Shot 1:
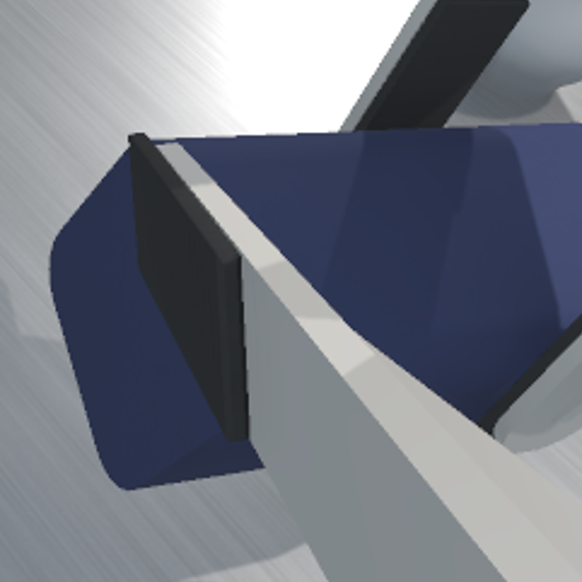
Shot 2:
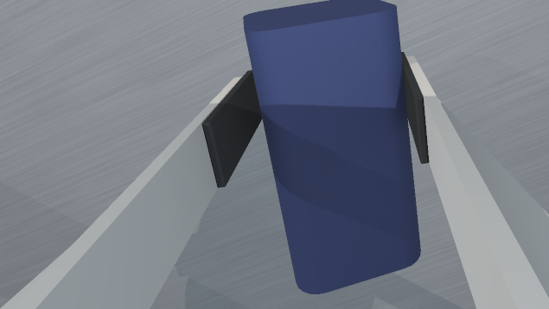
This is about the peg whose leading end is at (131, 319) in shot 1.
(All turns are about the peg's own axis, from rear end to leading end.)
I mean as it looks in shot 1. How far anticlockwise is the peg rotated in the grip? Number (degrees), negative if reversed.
-15
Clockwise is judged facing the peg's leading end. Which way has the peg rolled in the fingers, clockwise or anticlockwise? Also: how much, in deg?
clockwise, 15 degrees
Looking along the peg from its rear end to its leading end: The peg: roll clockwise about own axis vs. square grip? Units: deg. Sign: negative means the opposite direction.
-15
